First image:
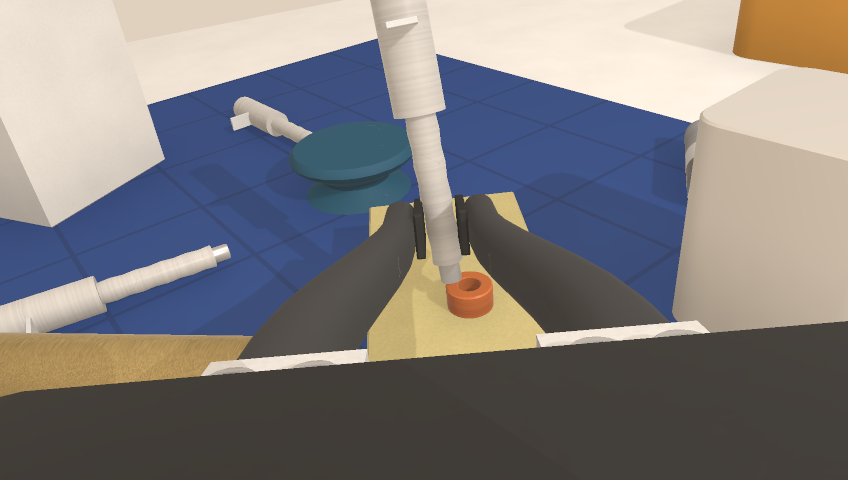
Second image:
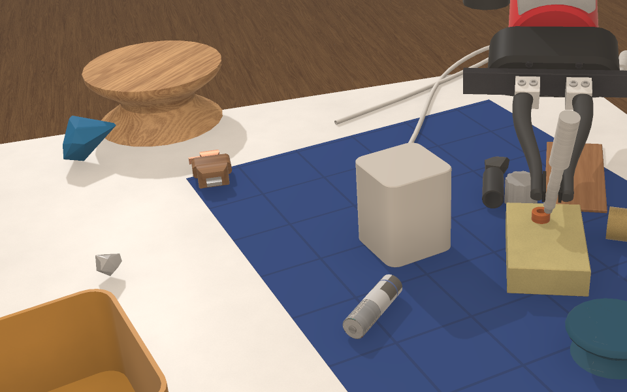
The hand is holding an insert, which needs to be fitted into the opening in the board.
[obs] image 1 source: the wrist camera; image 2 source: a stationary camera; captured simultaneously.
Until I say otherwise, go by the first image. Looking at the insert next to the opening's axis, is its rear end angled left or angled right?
left
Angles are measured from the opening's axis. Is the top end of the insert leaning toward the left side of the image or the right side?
Left side
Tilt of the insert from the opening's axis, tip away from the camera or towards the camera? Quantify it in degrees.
towards, 15°
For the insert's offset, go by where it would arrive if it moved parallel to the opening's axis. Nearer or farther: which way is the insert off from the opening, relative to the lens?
Farther
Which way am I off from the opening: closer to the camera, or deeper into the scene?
Deeper into the scene.
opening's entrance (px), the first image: [469, 283]
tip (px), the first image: [451, 280]
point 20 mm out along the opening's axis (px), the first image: [464, 214]
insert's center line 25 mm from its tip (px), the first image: [433, 184]
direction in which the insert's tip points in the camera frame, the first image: [0.19, 0.94, 0.28]
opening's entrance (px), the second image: [541, 210]
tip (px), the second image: [548, 211]
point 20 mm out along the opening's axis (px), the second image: [543, 183]
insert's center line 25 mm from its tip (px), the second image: [554, 183]
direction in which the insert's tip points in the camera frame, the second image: [0.02, 0.70, 0.71]
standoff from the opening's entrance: 1 mm
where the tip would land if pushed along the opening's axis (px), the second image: [547, 212]
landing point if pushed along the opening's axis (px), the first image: [451, 282]
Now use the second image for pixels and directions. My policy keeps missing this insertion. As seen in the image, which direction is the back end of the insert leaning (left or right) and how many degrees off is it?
Right, 6 degrees
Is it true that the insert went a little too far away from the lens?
No
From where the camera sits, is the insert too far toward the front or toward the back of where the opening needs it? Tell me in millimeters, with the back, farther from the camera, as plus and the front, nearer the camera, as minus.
-1 mm
